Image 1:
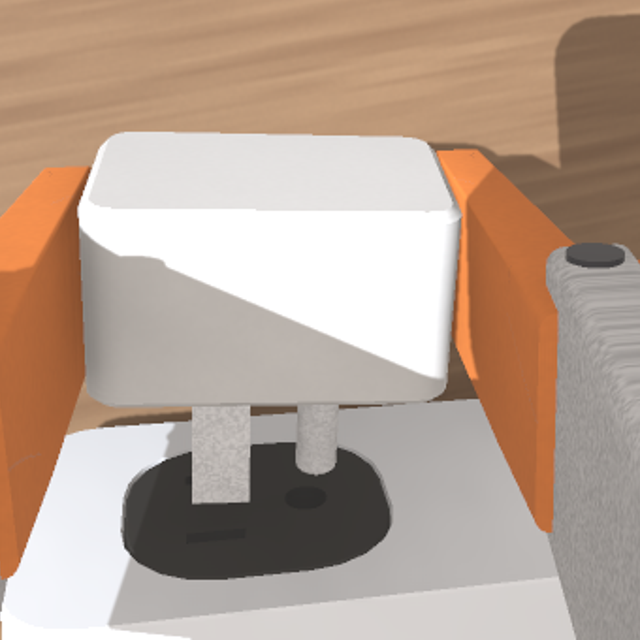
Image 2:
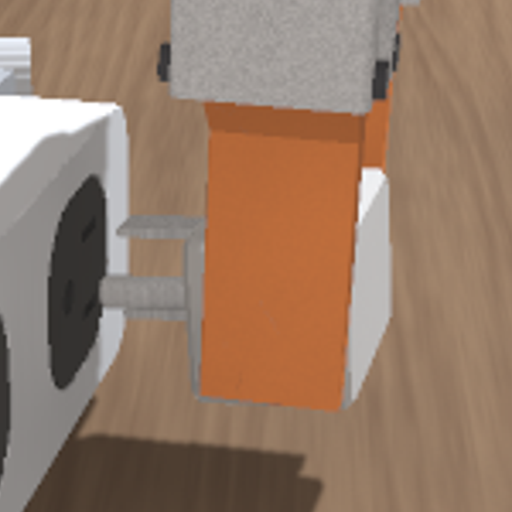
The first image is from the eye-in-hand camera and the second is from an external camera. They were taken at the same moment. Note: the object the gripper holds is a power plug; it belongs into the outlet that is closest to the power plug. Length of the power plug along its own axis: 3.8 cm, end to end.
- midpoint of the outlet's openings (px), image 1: (257, 502)
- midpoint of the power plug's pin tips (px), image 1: (265, 466)
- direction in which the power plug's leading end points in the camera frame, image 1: [-0.06, 0.93, 0.37]
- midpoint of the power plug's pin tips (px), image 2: (115, 278)
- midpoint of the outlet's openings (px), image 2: (79, 281)
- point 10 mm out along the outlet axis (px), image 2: (145, 288)
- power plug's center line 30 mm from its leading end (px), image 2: (316, 282)
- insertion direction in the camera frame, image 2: [-0.97, -0.11, 0.20]
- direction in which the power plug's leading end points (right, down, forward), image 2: [-0.96, -0.03, 0.27]
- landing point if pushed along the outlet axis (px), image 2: (77, 274)
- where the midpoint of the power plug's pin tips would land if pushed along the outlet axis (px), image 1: (266, 508)
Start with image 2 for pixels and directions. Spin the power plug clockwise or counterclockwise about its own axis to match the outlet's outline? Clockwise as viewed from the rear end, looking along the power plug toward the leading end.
counterclockwise
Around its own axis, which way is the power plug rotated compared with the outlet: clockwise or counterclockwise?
clockwise
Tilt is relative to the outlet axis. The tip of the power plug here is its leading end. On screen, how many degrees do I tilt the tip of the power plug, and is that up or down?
5°, up
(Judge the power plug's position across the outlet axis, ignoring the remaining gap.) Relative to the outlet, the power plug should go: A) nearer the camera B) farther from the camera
B
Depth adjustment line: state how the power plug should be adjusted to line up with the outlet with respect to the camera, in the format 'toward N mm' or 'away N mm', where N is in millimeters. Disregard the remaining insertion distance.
away 2 mm
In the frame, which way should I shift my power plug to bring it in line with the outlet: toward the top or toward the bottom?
bottom
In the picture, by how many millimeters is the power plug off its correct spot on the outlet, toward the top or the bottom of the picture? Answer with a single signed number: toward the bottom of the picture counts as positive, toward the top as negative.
-1 mm
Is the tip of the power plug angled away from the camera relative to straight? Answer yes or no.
yes
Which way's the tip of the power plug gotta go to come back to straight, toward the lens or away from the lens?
Toward
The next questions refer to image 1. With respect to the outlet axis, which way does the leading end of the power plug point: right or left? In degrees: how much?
left, 2°
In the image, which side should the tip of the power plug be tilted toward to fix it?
Right
